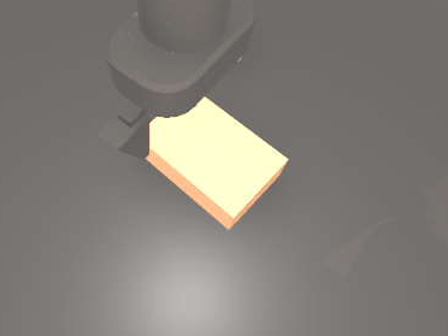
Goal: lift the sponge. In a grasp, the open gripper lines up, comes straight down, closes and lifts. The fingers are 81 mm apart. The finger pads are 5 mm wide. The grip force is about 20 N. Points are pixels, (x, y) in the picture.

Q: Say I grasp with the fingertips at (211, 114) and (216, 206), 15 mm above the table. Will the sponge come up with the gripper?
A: No
